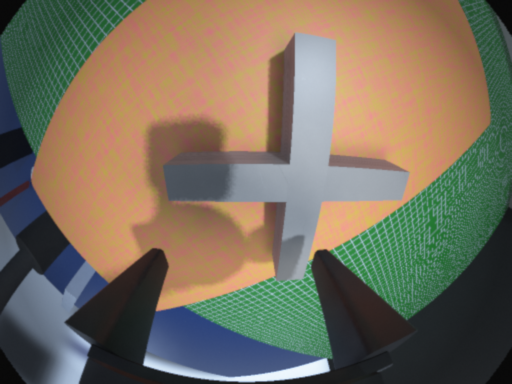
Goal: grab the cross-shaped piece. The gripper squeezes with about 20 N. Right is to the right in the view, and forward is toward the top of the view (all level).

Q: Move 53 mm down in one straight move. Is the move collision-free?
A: No.

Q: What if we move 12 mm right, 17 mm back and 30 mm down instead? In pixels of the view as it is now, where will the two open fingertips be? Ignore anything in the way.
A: [206, 245] and [313, 244]

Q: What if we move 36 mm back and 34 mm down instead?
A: [194, 260] and [291, 260]
